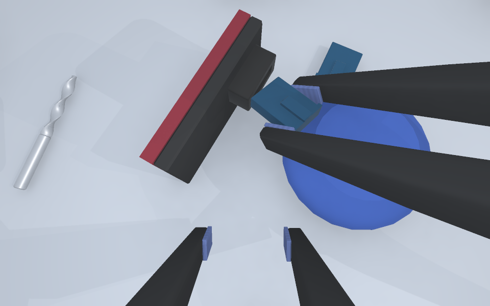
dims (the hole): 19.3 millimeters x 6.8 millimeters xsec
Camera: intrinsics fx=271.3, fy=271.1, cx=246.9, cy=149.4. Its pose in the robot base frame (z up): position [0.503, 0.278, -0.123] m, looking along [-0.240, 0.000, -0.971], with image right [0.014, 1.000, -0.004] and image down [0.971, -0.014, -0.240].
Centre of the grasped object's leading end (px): (264, 91)
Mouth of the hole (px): (262, 83)
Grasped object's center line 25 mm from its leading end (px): (306, 123)
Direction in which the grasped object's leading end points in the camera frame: [-0.71, -0.63, 0.31]
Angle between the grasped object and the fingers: 30°
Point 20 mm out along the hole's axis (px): (299, 102)
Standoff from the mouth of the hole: 3.4 mm
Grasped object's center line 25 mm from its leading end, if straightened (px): (312, 115)
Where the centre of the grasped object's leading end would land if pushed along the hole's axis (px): (257, 87)
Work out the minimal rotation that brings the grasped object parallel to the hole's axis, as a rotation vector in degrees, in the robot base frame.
[-8, 4, 14]
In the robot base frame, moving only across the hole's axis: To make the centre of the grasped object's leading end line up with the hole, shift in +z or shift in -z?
-z
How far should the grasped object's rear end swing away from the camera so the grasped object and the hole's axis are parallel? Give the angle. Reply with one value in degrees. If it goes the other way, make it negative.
+14
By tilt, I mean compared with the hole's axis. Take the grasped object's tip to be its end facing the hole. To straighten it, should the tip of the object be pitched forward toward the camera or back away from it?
The tip should be pitched forward toward the camera.
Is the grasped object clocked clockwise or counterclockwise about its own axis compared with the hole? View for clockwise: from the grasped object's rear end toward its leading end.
Clockwise
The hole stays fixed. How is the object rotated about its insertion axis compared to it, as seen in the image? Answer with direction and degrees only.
clockwise 13 degrees
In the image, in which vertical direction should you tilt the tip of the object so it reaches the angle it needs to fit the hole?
Down
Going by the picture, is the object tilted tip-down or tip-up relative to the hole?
tip-up
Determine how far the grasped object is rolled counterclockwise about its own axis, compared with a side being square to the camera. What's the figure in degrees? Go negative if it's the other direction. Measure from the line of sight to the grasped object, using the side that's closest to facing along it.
-35
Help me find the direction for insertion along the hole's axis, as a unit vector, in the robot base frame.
[-0.51, -0.86, 0.00]
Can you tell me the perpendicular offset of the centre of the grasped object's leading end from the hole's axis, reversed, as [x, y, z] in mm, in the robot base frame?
[-3.9, 2.3, -3.5]
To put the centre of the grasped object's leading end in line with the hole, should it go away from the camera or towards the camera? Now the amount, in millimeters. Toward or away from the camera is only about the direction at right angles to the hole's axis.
Hard to tell from this view: probably between 3.0 mm away and 14.0 mm away. A closer look or another angle would help.
